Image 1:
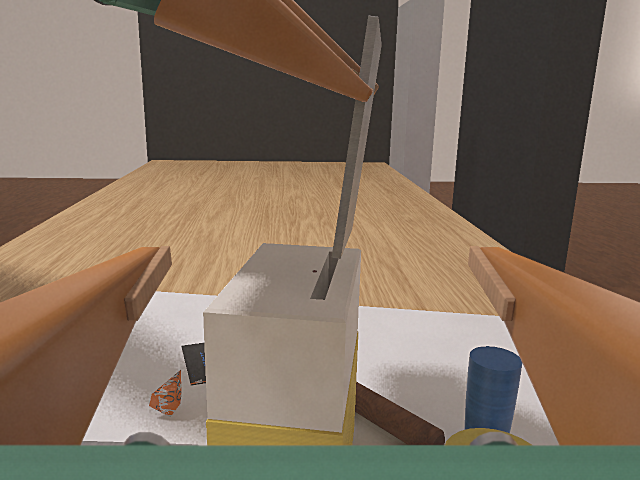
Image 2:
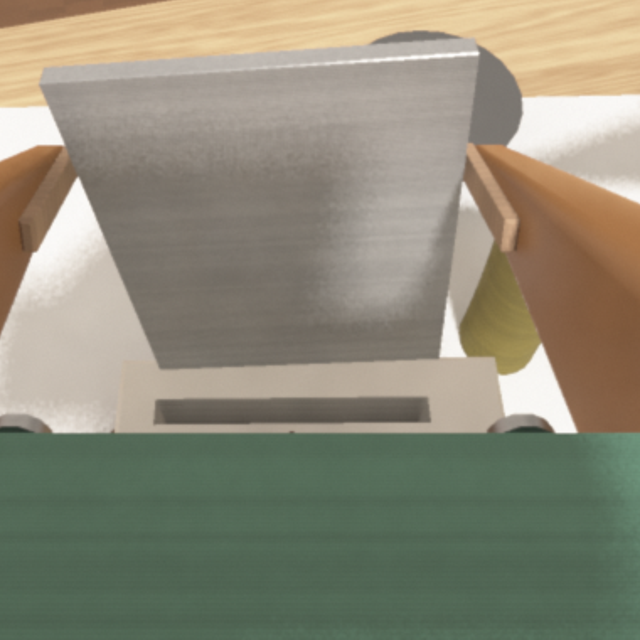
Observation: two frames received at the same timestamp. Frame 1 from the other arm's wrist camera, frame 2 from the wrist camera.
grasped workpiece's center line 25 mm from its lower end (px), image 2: [289, 297]
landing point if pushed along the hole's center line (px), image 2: [297, 381]
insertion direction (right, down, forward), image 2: [0.03, 0.61, 0.80]
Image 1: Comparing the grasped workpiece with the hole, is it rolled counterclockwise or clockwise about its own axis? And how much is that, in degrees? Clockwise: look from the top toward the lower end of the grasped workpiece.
0°
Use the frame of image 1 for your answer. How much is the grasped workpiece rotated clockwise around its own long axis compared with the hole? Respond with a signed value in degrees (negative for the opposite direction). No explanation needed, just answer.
0
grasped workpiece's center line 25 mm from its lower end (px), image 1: [352, 185]
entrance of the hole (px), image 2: [291, 410]
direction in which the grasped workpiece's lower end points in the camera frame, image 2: [0.10, 0.69, 0.72]
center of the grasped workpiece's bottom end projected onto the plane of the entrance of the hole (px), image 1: [342, 274]
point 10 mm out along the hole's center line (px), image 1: [327, 251]
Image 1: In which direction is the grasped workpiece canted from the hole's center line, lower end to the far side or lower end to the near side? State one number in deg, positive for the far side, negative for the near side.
-3
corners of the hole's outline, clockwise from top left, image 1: [329, 251], [340, 252], [325, 299], [309, 298]
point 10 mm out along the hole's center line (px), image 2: [291, 396]
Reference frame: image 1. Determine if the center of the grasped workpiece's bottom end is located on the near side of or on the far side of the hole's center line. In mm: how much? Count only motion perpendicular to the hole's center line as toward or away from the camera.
2 mm to the near side
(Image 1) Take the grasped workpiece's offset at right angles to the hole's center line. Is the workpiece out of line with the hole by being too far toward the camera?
Yes
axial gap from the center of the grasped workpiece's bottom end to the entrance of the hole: 15 mm
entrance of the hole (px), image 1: [327, 272]
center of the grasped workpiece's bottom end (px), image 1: [343, 241]
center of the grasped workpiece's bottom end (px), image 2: [297, 357]
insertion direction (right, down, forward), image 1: [-0.02, 0.96, 0.27]
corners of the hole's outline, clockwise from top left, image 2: [155, 399], [428, 396], [431, 422], [153, 424]
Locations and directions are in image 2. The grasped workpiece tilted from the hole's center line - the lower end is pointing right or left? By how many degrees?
4° right
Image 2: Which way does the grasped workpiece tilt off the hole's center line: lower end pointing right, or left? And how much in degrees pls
4° right
